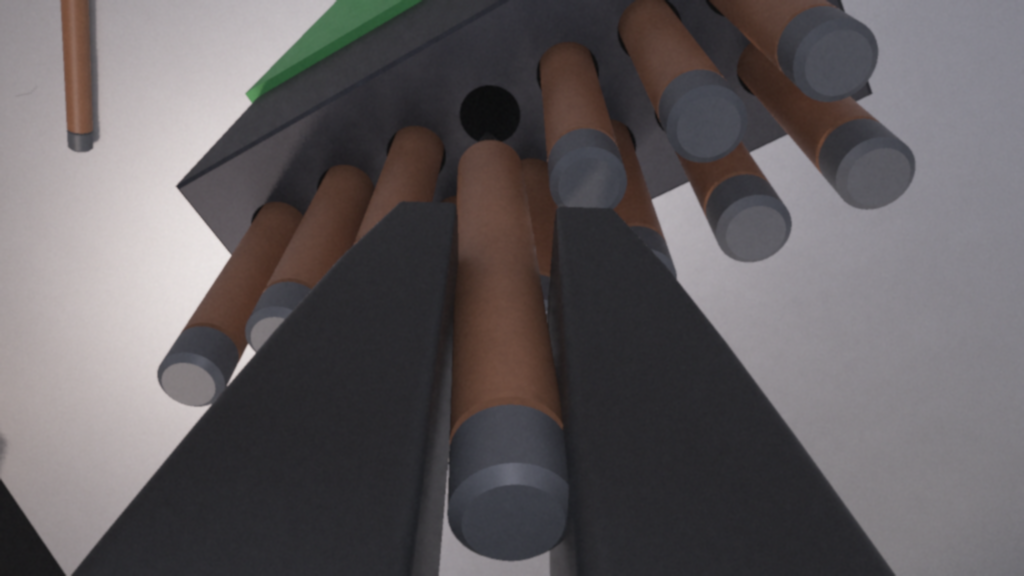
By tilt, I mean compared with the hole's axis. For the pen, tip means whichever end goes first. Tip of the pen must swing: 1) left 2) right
2
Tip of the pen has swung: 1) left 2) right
1
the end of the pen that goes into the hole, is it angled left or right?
left
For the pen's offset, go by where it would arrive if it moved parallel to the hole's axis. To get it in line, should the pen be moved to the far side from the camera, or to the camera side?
To the far side from the camera, 1.0 mm.
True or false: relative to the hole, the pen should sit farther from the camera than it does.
True
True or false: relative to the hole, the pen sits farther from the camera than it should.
False
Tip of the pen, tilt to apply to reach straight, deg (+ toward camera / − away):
1.5°
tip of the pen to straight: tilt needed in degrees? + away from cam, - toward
-1.5°
